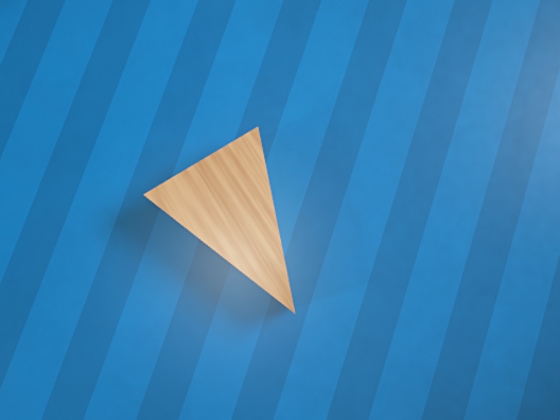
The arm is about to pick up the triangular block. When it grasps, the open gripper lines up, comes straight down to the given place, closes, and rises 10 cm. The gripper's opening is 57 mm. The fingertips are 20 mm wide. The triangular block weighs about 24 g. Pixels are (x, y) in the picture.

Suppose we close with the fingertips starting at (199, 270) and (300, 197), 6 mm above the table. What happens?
It's held firmly, and lifts cleanly.
